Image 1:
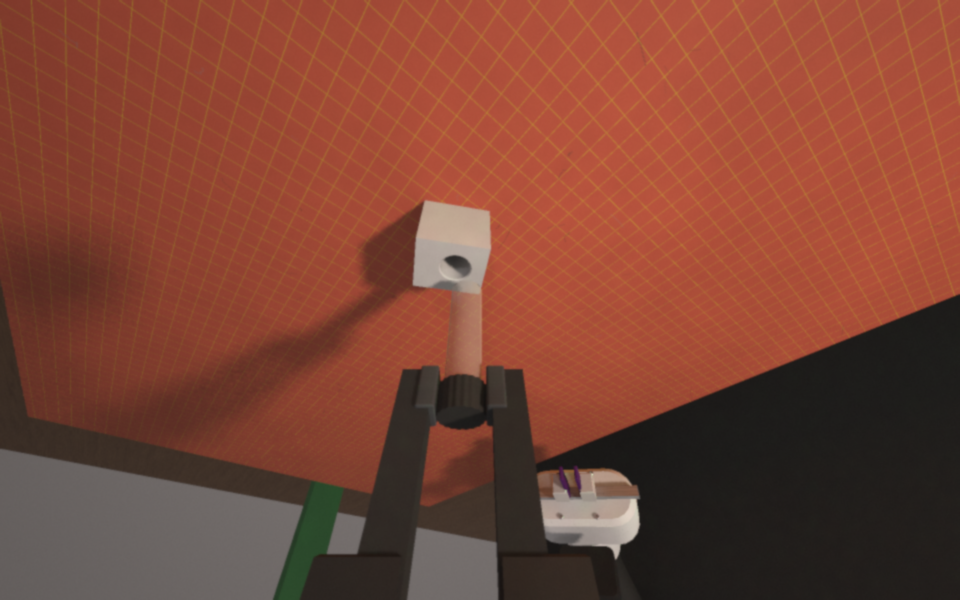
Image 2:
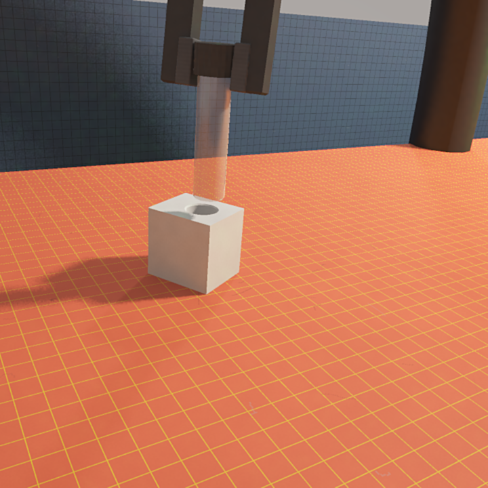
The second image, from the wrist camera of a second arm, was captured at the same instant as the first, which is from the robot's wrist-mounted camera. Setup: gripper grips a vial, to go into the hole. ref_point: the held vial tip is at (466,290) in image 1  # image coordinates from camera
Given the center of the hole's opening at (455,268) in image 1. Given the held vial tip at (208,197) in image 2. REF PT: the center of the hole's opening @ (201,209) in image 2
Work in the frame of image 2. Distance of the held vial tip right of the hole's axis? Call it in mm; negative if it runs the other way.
3.3
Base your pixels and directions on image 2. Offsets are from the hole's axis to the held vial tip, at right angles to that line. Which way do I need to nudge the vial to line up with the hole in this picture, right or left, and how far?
Left, 3.3 mm
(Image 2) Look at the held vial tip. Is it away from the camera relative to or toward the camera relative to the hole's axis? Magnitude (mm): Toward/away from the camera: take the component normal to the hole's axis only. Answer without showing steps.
Toward, 9.4 mm
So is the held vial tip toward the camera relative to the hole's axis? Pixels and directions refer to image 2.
Yes
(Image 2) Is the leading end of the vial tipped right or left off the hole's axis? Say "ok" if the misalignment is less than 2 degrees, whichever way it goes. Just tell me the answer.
ok
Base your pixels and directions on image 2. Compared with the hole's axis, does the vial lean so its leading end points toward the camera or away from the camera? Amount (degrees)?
0.0 degrees
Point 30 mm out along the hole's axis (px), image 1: (452,306)
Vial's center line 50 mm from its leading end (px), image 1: (463,365)
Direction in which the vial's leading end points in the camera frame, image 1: [0.00, -0.70, 0.71]
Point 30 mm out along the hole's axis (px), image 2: (204,155)
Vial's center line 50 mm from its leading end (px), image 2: (213,99)
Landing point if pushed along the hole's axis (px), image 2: (207,215)
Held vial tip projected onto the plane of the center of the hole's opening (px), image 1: (467,278)
